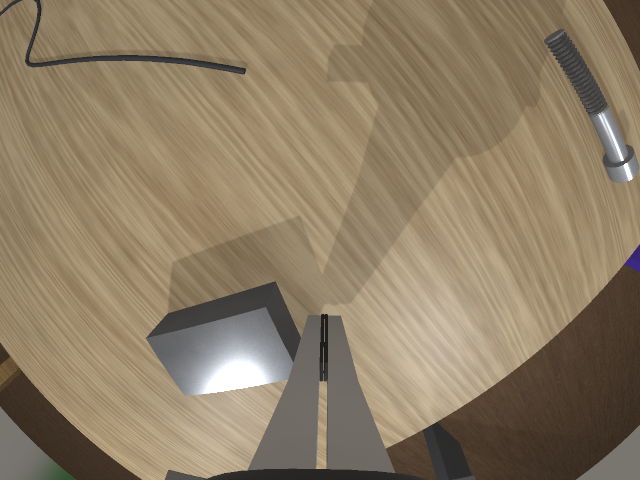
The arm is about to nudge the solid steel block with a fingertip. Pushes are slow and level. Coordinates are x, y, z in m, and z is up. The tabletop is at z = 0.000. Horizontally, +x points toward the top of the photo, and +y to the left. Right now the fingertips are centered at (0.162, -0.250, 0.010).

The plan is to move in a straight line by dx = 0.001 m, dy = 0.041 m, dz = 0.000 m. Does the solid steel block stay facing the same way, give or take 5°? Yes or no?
No
